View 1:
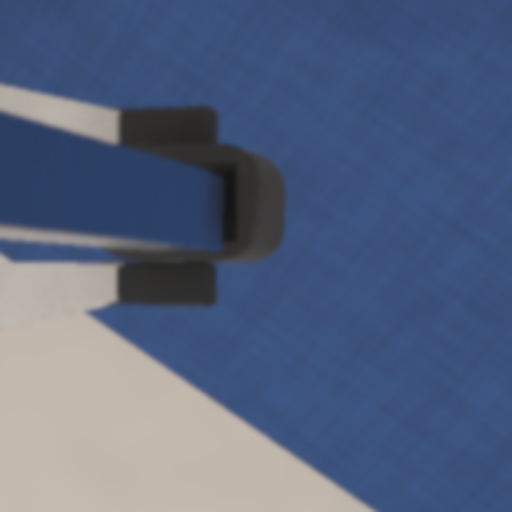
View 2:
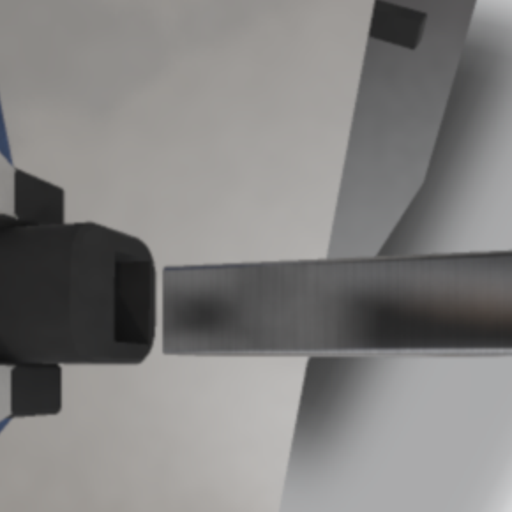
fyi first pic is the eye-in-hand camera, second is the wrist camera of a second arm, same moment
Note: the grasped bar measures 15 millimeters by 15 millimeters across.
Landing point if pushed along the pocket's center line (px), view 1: [197, 214]
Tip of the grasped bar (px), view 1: [185, 212]
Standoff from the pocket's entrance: 9 mm
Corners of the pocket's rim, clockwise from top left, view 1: [160, 163], [237, 162], [236, 241], [159, 241]
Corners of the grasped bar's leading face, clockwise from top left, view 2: [162, 265], [193, 274], [192, 356], [161, 354]
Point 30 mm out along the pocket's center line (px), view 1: [152, 192]
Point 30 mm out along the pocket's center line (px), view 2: [299, 294]
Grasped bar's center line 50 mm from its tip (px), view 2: [494, 306]
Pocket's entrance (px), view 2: [132, 299]
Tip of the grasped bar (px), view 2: [178, 312]
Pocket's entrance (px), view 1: [198, 202]
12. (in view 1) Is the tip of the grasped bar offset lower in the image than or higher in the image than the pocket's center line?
Lower
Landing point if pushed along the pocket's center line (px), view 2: [132, 313]
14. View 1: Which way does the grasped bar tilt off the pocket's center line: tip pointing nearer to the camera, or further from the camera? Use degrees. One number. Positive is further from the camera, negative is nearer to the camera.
0
